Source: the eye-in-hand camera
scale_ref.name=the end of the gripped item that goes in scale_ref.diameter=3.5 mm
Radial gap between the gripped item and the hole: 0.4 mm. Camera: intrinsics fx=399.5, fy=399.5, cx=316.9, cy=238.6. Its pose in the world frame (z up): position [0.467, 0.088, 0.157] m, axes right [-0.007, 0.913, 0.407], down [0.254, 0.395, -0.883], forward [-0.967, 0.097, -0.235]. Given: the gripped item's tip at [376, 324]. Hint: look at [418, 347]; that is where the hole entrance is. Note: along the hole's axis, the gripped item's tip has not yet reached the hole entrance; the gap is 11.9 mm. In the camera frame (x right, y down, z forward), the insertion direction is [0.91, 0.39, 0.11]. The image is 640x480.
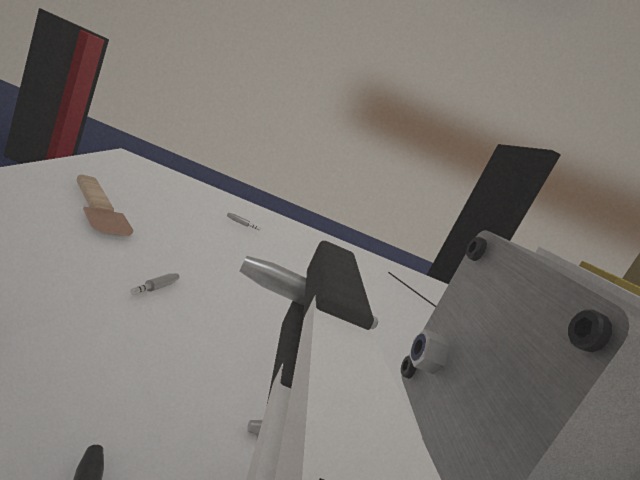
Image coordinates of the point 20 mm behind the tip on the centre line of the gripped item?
[309, 293]
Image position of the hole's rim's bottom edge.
[415, 354]
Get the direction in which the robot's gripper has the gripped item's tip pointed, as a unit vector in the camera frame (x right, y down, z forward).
[0.89, 0.43, 0.13]
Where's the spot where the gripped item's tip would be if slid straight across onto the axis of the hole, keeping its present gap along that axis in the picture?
[377, 330]
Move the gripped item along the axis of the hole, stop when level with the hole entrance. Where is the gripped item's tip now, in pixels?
[415, 340]
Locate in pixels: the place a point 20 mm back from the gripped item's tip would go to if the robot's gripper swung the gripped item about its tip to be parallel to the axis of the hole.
[308, 296]
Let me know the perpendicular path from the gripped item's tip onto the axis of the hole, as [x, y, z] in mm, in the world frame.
[3.5, 0.1, -0.1]
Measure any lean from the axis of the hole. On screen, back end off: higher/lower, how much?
Higher, 2°
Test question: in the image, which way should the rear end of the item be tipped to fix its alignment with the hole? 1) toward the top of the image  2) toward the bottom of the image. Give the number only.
2
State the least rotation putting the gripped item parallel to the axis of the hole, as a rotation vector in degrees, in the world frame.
[3, 0, -1]
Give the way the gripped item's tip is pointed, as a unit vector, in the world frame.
[-0.03, 1.00, -0.04]
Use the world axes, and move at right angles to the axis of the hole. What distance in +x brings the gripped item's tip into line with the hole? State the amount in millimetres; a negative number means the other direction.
3.5
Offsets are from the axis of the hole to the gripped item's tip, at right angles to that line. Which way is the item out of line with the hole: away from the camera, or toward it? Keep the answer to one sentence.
It is out of line away from the camera.
